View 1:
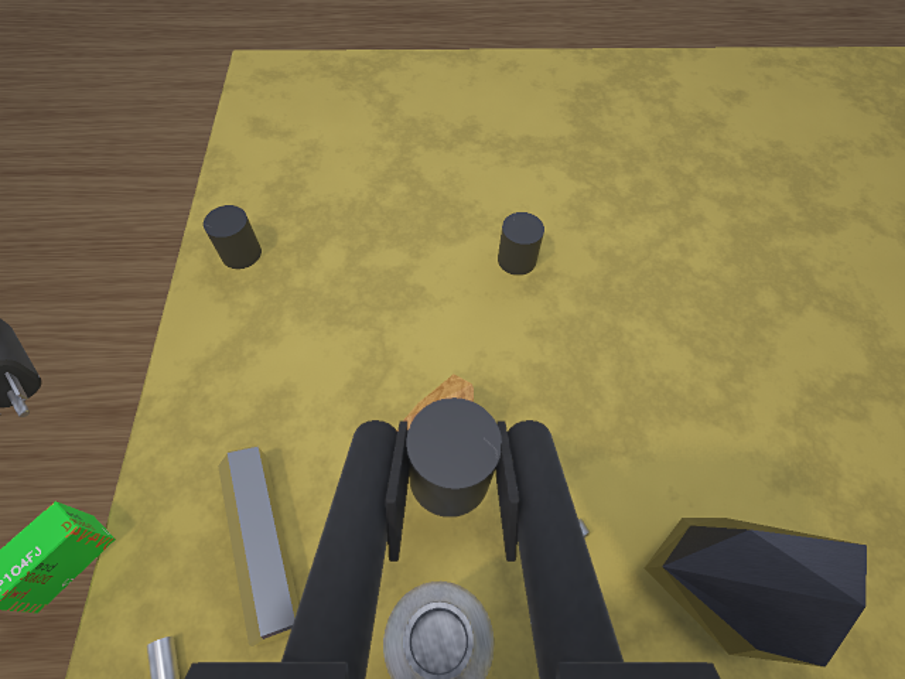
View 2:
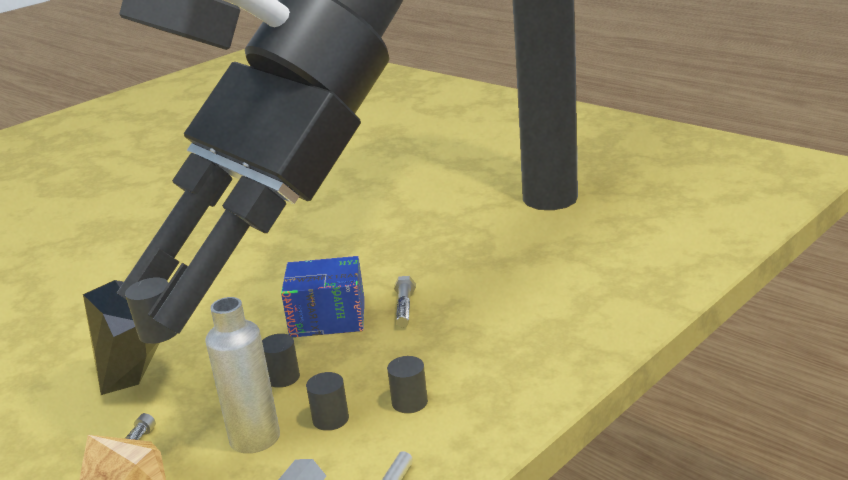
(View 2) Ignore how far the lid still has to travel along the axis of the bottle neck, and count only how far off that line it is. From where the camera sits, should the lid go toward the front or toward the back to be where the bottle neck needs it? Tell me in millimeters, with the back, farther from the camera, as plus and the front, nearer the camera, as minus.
+15.9 mm

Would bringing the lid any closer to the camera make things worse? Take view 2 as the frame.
Yes

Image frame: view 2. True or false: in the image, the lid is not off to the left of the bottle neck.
False

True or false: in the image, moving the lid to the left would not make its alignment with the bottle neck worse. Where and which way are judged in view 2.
False

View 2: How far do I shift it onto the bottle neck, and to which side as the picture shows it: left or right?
40.4 mm to the right

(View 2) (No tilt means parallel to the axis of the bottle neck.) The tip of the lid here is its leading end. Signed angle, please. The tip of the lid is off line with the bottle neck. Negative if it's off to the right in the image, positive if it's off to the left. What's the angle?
-2.0°

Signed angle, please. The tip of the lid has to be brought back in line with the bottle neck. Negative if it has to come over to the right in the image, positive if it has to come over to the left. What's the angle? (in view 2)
2.0°

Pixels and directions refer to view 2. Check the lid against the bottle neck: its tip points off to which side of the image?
Right
